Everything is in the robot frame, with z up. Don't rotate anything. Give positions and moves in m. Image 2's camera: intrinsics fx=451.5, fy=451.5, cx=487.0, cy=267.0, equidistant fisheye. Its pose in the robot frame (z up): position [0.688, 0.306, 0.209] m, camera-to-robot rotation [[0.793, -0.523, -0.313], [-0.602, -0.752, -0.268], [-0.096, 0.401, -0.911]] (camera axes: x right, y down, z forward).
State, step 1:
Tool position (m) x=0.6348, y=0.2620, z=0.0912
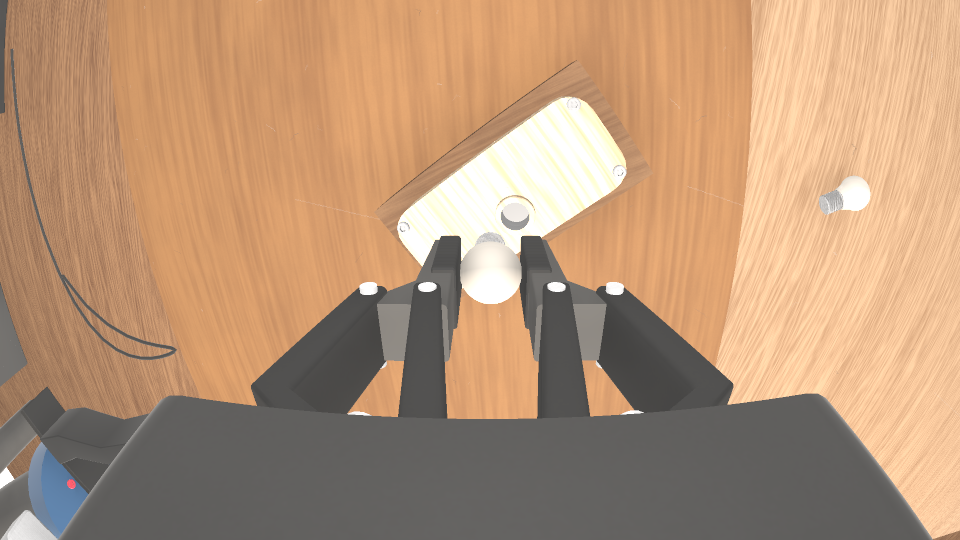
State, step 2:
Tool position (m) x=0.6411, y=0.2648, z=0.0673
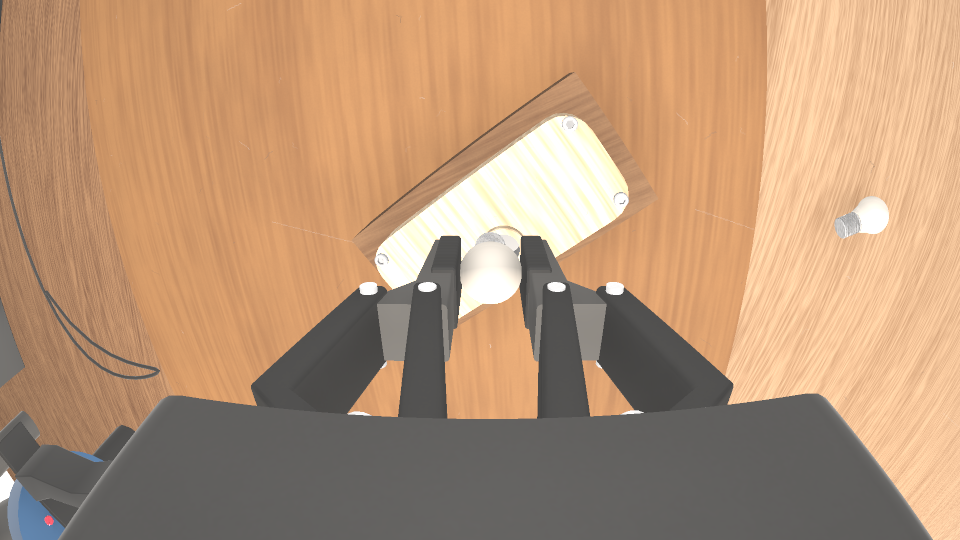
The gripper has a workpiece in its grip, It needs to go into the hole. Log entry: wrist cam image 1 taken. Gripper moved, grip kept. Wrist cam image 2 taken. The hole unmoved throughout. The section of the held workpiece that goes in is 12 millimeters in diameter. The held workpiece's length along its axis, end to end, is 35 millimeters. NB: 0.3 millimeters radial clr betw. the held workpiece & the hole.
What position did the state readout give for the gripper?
x=0.6411, y=0.2648, z=0.0673
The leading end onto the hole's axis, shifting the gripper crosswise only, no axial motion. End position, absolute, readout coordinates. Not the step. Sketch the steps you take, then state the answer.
Now at x=0.6411, y=0.2648, z=0.0673
Move by x=0.0028, y=-0.0046, z=0.0000
x: 0.6411 + 0.0028 = 0.6439
y: 0.2648 - 0.0046 = 0.2602
z: 0.0673 + 0.0000 = 0.0673
Final answer: x=0.6439, y=0.2602, z=0.0673
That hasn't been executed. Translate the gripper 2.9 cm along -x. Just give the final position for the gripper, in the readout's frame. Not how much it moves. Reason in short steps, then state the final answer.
Now at x=0.6411, y=0.2648, z=0.0673
Move by x=-0.0290, y=0.0000, z=0.0000
x: 0.6411 - 0.0290 = 0.6121
y: 0.2648 + 0.0000 = 0.2648
z: 0.0673 + 0.0000 = 0.0673
Final answer: x=0.6121, y=0.2648, z=0.0673
